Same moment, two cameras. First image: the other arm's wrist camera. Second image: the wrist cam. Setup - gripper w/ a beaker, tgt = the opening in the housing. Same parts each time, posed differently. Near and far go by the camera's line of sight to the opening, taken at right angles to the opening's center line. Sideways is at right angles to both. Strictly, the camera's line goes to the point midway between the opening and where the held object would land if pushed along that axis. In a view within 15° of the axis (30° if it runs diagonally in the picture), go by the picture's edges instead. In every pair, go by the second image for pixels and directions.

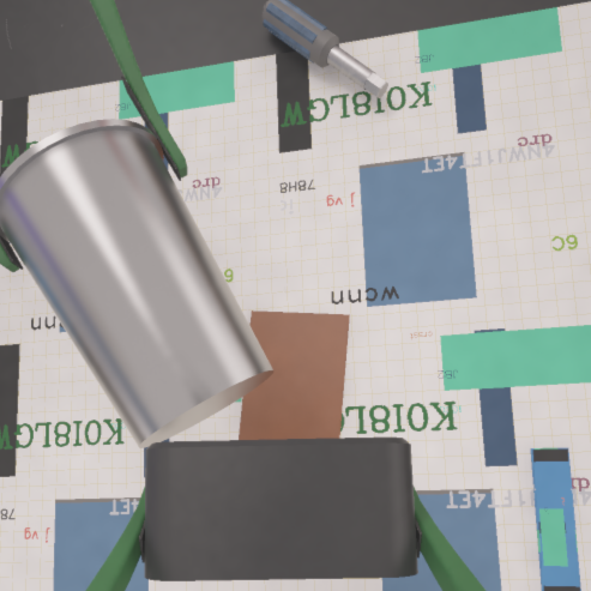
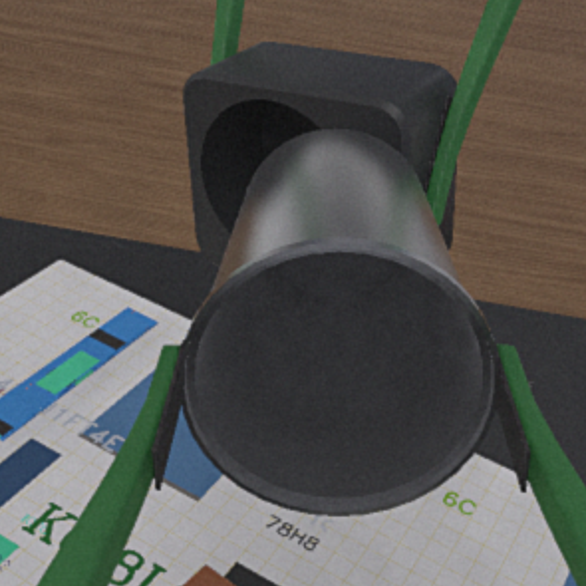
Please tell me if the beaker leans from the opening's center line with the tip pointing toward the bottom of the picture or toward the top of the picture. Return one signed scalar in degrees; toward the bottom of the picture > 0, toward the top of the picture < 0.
-16
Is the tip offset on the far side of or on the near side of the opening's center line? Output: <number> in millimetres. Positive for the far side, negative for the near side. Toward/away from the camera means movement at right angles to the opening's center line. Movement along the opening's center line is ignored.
-18.3
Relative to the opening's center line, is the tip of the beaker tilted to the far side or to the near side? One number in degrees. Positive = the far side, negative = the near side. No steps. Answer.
25
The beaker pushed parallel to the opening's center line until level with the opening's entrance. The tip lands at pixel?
(355, 199)
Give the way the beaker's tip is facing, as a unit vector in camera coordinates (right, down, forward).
[0.02, -0.43, 0.90]

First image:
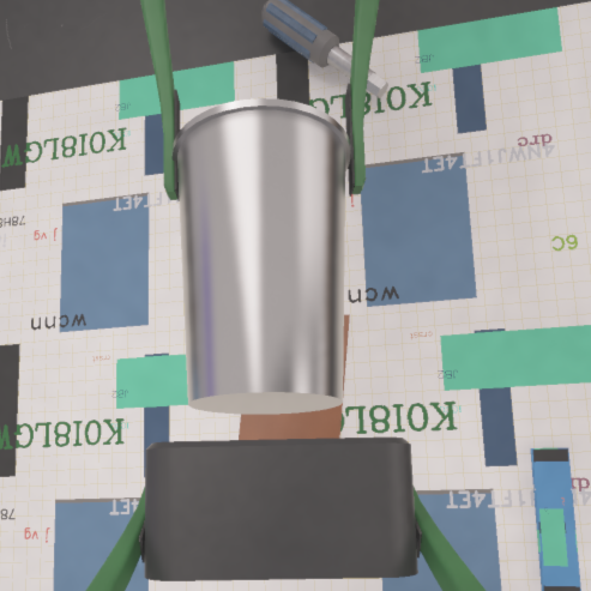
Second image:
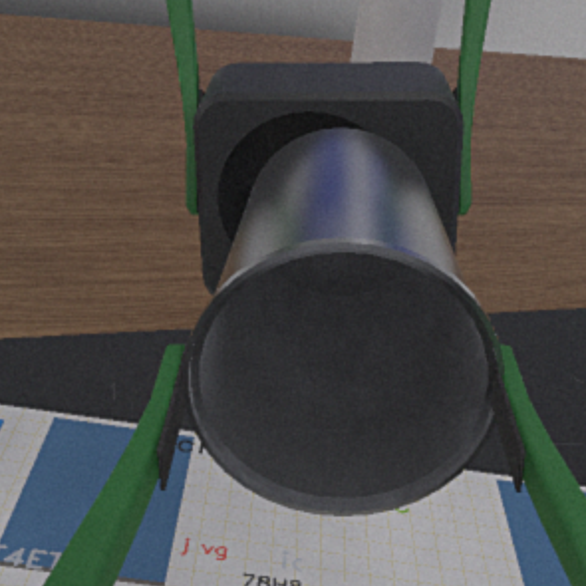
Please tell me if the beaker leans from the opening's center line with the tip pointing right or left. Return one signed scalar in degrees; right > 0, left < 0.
0
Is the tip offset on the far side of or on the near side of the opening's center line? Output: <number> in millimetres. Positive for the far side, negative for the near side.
-0.8
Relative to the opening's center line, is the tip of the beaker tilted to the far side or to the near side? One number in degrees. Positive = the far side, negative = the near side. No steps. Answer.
0
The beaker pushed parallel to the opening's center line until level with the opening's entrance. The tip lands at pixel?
(339, 198)
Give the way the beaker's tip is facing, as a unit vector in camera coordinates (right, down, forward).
[0.03, -0.43, 0.90]
